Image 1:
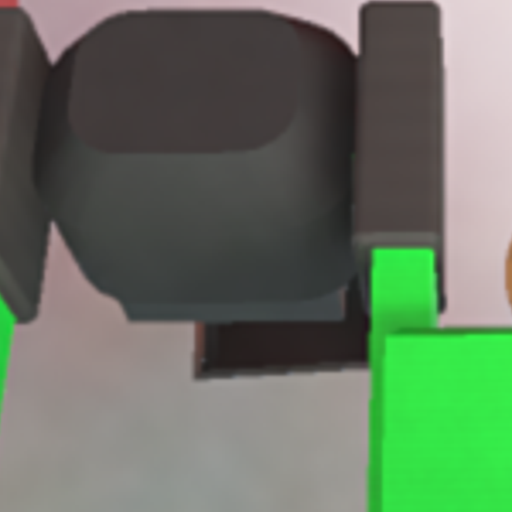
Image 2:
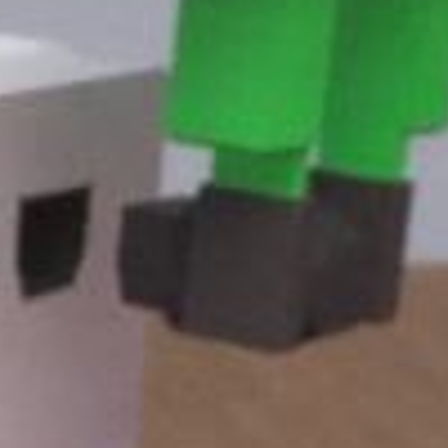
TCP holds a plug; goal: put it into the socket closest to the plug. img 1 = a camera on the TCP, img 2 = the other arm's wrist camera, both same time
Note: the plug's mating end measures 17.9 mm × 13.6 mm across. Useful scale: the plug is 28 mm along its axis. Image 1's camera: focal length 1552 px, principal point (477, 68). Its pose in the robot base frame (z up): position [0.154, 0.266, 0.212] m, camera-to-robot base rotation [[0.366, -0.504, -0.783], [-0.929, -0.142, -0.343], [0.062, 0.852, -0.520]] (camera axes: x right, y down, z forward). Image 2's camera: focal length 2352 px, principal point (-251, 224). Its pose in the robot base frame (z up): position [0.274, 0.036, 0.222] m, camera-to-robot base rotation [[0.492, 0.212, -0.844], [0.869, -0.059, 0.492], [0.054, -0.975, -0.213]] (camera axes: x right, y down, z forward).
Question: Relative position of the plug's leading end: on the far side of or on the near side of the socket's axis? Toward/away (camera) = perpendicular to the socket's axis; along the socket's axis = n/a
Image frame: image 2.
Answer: Far side
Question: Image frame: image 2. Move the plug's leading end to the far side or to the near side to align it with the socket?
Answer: Near side
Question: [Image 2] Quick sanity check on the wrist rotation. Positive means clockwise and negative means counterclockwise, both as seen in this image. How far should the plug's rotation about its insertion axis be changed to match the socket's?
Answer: -3°
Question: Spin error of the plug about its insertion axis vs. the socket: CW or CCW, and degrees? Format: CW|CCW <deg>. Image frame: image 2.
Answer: CW 3
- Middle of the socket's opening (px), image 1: (303, 292)
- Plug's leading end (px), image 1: (242, 248)
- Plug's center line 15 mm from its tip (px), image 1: (215, 166)
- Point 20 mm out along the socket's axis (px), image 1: (277, 195)
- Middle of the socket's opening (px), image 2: (52, 242)
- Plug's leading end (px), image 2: (148, 248)
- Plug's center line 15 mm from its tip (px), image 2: (250, 269)
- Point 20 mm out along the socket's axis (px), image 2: (184, 270)
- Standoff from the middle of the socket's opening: 12.5 mm
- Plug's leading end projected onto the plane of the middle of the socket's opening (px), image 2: (68, 232)
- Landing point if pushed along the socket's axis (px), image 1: (261, 305)
